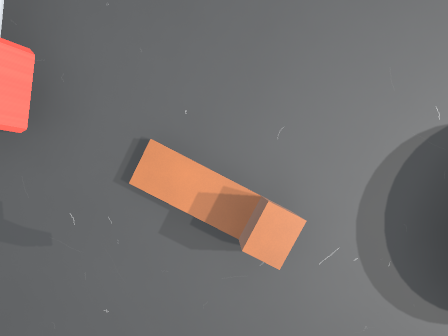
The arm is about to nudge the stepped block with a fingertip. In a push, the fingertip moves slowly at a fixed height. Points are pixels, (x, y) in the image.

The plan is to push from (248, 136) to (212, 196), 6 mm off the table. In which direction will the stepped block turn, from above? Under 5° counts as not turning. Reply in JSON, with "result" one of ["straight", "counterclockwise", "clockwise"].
{"result": "counterclockwise"}
